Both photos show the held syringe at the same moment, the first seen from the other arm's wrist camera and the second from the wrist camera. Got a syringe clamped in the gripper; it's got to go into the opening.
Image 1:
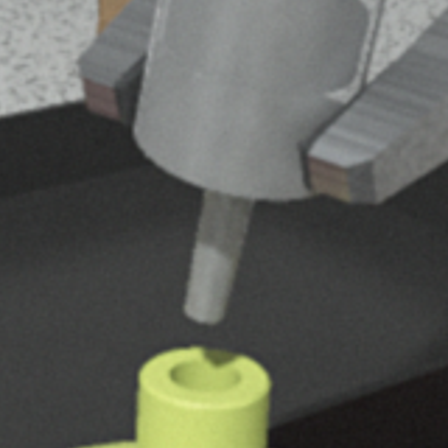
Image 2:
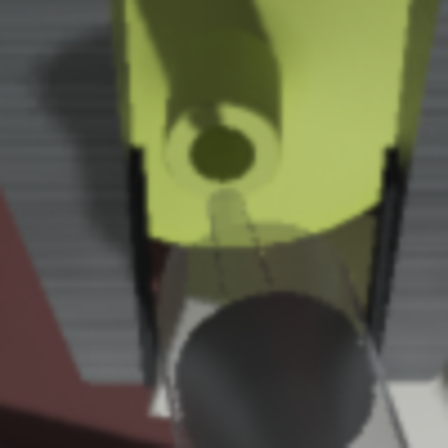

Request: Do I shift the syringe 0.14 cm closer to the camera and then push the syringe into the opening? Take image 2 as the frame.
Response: No. Tilt the syringe's back end 9.5° left, pivoting on its tip. Then make that move, and push it straight in.
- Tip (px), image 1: (204, 312)
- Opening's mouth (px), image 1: (205, 375)
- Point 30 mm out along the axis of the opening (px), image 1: (221, 116)
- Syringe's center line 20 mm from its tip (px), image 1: (240, 147)
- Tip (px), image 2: (224, 203)
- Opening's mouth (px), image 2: (222, 154)
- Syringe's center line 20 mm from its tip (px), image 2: (252, 306)
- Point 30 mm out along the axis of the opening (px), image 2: (217, 306)
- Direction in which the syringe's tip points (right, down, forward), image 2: [-0.15, -0.62, 0.77]
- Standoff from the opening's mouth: 0.82 cm
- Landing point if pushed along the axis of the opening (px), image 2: (225, 164)
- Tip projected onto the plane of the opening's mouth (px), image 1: (200, 381)
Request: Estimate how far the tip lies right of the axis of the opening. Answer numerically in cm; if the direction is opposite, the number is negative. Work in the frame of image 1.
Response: -0.05
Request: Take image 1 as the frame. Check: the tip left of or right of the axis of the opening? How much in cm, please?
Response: 0.05 cm left
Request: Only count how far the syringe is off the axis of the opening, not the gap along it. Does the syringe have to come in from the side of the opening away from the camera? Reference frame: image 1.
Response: No
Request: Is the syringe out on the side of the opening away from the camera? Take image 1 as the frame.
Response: No
